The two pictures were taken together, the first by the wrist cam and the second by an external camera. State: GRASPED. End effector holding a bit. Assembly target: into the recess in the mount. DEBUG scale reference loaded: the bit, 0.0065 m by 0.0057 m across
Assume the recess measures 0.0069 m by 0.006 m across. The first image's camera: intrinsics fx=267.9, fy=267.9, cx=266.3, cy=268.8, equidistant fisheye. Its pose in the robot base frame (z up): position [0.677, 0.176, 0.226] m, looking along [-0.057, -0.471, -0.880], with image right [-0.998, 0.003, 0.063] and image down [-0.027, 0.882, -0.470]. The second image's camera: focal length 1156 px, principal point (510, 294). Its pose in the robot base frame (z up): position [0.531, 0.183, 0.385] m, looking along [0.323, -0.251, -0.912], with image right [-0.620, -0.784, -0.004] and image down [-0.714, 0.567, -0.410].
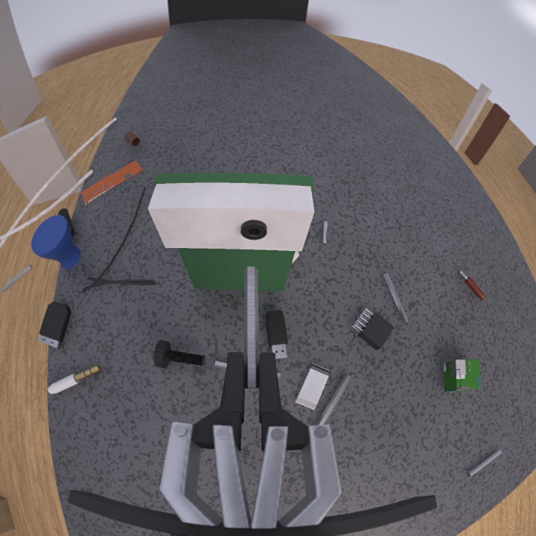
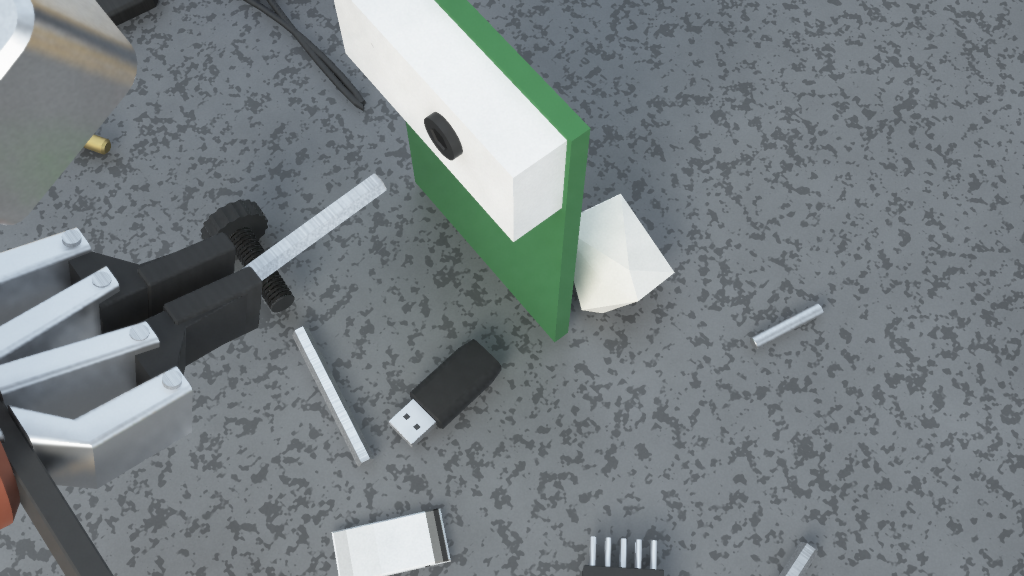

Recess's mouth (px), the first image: (253, 232)
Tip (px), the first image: (251, 268)
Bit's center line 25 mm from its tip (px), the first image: (251, 318)
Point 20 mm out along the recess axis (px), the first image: (252, 266)
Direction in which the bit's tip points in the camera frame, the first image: [-0.03, -0.90, 0.44]
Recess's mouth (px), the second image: (438, 139)
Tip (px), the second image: (380, 181)
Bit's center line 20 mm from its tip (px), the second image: (321, 224)
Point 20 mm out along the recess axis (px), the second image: (379, 178)
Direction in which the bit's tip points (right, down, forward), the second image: [0.77, -0.60, 0.23]
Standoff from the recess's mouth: 19.6 mm
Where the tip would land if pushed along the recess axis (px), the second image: (437, 143)
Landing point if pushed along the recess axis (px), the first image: (252, 235)
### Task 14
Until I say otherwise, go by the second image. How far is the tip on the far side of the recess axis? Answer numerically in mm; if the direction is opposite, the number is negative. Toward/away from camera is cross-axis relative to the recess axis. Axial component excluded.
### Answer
3.1
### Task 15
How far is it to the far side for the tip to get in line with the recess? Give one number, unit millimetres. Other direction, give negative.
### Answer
-3.1
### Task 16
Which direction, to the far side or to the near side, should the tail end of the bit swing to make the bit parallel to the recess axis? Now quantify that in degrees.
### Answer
1° to the near side
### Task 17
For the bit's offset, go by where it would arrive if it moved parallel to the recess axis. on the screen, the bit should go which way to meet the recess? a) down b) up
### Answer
b
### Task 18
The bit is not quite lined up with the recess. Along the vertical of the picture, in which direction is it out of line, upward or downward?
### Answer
Downward
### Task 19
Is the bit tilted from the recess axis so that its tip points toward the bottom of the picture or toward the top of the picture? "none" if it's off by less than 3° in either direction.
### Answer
none
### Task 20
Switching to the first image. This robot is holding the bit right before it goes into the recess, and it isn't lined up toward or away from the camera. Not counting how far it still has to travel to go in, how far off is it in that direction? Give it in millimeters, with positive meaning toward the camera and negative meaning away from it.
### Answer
-3.1 mm
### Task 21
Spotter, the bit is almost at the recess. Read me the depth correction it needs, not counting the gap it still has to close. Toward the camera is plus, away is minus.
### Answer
+3.1 mm
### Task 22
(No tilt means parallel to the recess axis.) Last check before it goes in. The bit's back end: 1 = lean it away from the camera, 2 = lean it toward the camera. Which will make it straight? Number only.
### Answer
2
